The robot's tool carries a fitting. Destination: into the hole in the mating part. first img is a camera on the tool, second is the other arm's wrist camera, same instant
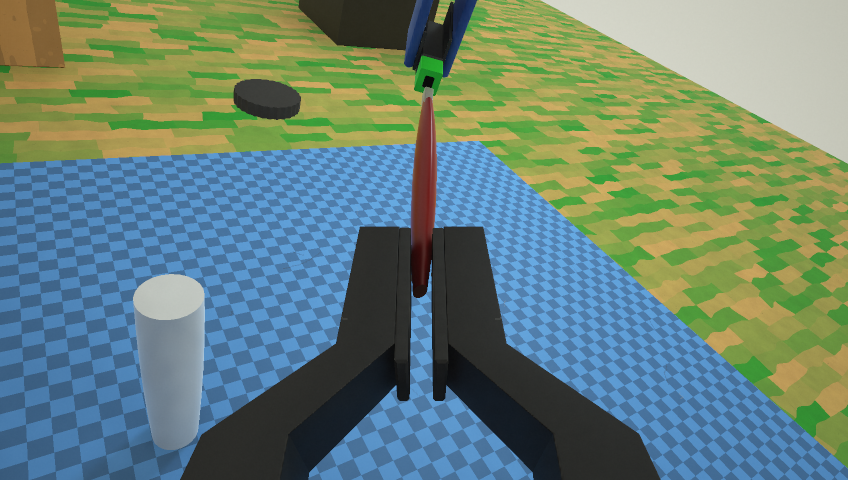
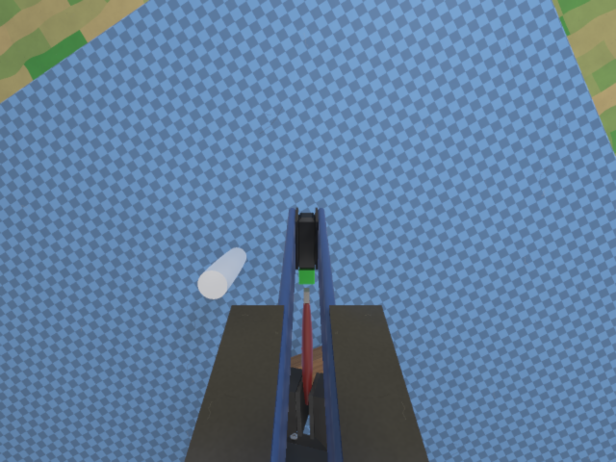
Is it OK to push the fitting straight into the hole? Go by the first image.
Yes. It's lined up and straight, so guide it straight in.

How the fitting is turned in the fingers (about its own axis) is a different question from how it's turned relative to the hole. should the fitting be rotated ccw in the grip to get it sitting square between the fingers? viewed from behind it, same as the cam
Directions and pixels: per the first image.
yes

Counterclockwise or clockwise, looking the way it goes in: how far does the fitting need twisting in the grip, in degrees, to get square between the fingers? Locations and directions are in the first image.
counterclockwise, 16.4 degrees
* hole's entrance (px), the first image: (428, 82)
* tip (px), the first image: (427, 92)
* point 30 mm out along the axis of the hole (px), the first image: (424, 145)
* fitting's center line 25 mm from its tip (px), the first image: (425, 147)
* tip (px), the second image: (306, 289)
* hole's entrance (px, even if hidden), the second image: (306, 279)
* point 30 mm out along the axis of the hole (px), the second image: (306, 332)
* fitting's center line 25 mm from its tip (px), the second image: (307, 333)
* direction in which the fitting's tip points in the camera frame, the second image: [-0.01, -0.91, -0.41]
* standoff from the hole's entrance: 5.5 mm
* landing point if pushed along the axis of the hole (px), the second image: (306, 279)
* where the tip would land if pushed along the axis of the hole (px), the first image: (428, 82)

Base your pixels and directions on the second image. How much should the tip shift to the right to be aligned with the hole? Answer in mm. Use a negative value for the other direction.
+0.1
